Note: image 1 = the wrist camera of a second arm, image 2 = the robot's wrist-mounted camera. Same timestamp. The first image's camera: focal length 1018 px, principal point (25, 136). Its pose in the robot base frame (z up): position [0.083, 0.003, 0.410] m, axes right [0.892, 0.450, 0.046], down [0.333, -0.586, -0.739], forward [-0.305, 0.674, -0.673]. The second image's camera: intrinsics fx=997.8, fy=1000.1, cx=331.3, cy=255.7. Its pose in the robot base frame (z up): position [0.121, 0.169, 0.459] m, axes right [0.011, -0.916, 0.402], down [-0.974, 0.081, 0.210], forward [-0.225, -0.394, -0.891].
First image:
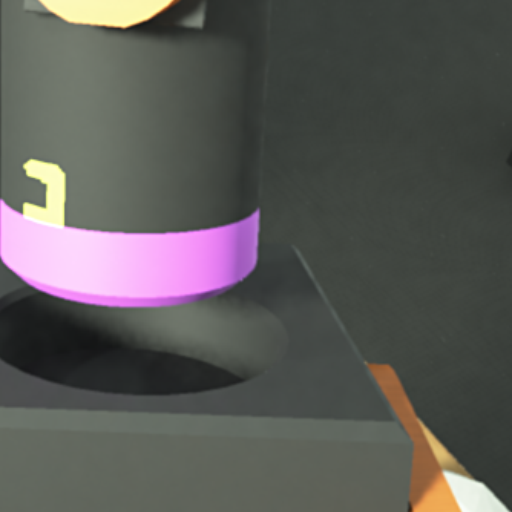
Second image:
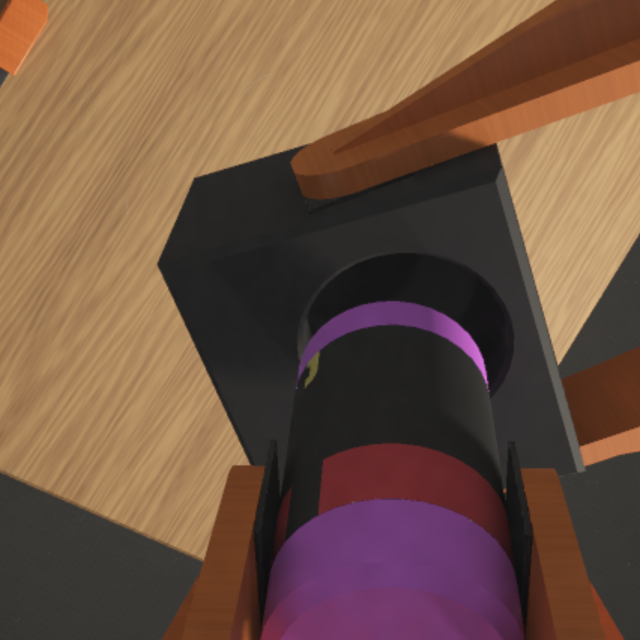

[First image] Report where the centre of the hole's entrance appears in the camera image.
(131, 325)

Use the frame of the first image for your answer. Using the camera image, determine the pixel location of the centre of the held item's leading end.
(126, 265)

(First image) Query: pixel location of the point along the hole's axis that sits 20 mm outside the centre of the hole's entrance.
(135, 178)

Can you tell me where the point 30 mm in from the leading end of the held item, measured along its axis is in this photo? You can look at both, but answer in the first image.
(132, 40)

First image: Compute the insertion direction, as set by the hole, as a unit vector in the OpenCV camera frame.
[0.00, 0.98, 0.21]

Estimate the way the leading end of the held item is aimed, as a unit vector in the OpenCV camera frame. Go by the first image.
[0.00, 0.98, 0.21]

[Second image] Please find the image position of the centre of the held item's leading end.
(391, 375)

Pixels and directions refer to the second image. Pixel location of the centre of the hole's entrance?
(405, 346)

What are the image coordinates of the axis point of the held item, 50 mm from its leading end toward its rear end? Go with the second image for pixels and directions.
(392, 587)

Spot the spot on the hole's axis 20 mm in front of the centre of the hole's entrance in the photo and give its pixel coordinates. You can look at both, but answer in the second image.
(406, 411)

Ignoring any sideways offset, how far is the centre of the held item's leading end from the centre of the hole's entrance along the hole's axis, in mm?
7.3 mm

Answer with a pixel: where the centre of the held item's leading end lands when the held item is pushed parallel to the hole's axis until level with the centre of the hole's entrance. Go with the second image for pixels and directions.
(391, 353)

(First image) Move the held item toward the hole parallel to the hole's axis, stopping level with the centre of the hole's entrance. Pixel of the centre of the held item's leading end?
(125, 317)

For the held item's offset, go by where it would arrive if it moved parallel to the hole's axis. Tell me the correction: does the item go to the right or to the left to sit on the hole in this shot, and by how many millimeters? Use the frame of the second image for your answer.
To the right, 2.5 millimeters

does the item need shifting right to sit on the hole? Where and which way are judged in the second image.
yes

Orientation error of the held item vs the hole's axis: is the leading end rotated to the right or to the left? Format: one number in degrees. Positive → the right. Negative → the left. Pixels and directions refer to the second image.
0.0

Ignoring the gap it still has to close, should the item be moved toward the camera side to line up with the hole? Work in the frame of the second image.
Yes

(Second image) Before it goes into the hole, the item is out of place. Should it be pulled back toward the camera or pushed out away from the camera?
Pulled back
